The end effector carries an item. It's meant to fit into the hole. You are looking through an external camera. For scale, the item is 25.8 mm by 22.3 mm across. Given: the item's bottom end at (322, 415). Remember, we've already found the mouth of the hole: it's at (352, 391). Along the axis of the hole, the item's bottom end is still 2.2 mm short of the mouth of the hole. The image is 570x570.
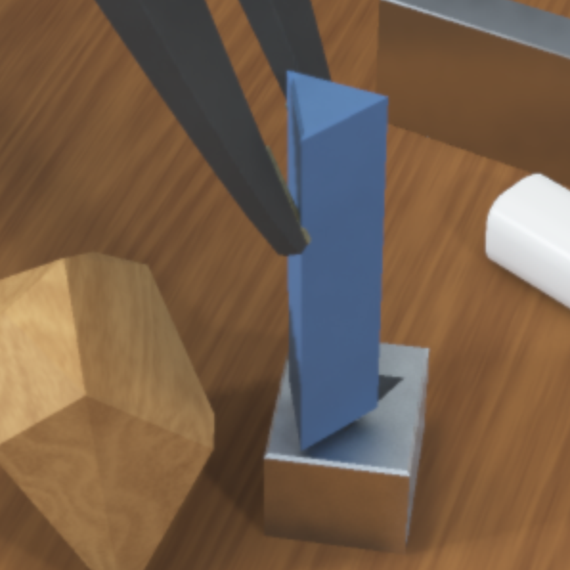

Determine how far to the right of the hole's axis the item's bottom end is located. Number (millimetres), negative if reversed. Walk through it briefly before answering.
Leading end at (322, 415), hole at (352, 391)
Gap along the axis ≈ 2.2 mm
Pushed straight in, it lands at (322, 420)
Its miss has a component of 29.5 px to the left
Scale that way ≈ 3.71 px/mm
Offset = 29.5 / 3.71 = 8.0 mm
Final answer: -8.0
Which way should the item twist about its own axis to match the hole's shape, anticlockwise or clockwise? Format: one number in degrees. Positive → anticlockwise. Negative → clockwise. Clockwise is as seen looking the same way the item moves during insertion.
14
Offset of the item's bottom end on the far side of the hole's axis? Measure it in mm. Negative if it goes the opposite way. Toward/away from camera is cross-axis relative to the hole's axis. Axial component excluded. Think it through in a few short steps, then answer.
Leading end at (322, 415), hole at (352, 391)
Gap along the axis ≈ 2.2 mm
Pushed straight in, it lands at (322, 420)
Its miss has a component of 30.3 px nearer to the camera
Scale that way ≈ 2.62 px/mm
Offset = 30.3 / 2.62 = 11.6 mm
Final answer: -11.6
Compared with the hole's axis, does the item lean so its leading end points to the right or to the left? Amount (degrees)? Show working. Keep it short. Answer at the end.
Leading end at (322, 415)
50 mm back along its center line: (323, 283)
If it were straight, that would be at (325, 276)
The difference has a component of 1.9 px to the left
At about 3.95 px/mm, that's 1.9 / 3.95 = 0.5 mm
Its back end leans asin(0.5 / 50) = 1° that way, so its leading end points to the right
Final answer: 1 degree right
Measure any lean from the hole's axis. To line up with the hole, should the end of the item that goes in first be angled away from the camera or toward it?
toward
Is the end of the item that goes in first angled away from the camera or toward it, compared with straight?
away
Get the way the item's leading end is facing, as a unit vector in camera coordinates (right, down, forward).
[0.06, 0.74, 0.67]
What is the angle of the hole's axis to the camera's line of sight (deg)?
45
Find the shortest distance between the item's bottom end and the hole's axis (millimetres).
14.0
